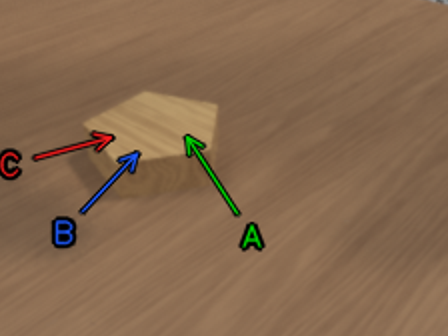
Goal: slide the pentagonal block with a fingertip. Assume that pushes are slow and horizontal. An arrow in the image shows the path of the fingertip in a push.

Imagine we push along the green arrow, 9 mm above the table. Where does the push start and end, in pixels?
From (237, 213) to (187, 137)

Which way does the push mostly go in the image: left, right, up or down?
up

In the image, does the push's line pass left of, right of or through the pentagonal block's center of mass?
Right of it

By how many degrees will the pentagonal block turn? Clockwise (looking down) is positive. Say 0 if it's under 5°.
-47
